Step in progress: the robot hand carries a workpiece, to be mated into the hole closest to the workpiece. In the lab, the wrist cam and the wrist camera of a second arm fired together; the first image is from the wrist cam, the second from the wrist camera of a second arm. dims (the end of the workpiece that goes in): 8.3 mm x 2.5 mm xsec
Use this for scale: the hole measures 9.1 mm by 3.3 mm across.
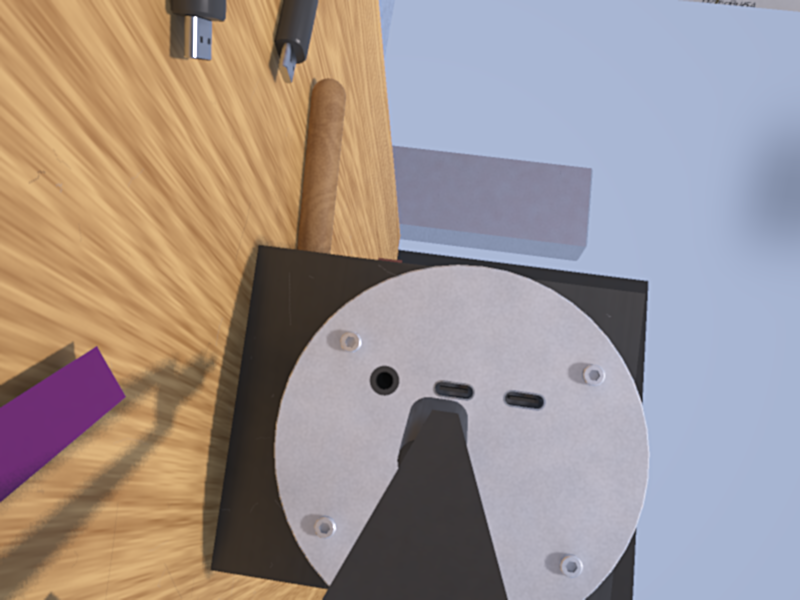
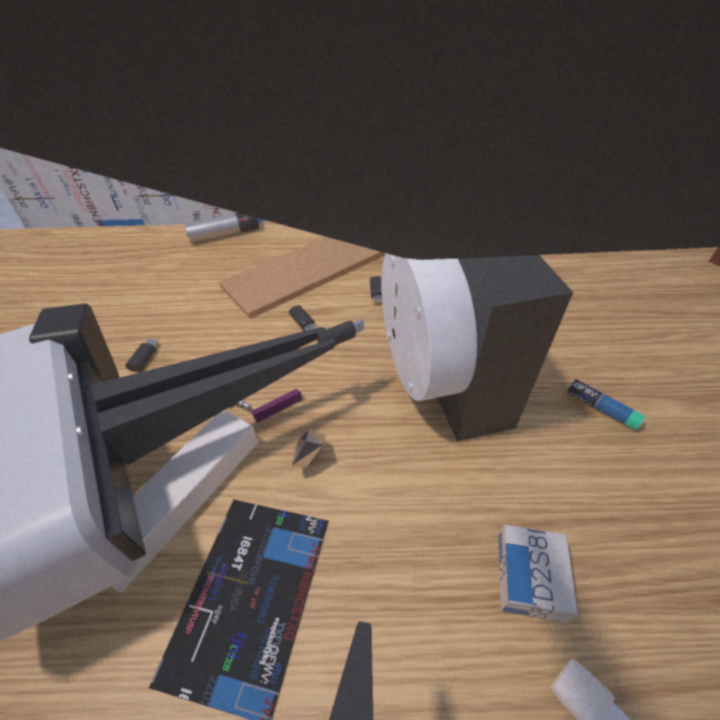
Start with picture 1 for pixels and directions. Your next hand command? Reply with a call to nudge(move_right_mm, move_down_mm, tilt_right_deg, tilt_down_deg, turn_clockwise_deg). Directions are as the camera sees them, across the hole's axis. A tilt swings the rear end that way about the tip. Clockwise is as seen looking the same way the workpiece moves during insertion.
nudge(3.0, -1.6, 3, -15, 0)
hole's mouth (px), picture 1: (453, 390)
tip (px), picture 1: (440, 404)
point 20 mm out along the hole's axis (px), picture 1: (455, 396)
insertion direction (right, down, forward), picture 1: [0.06, 0.07, 1.00]
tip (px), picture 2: (363, 324)
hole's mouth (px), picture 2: (395, 312)
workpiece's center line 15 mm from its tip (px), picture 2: (340, 333)
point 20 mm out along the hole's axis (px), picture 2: (361, 318)
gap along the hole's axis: 0.0195 m
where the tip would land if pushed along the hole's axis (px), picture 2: (395, 318)
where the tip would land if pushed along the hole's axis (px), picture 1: (441, 397)
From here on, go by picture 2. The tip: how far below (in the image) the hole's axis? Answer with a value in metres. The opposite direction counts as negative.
0.0034
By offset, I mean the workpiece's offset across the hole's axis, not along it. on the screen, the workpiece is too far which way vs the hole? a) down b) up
a
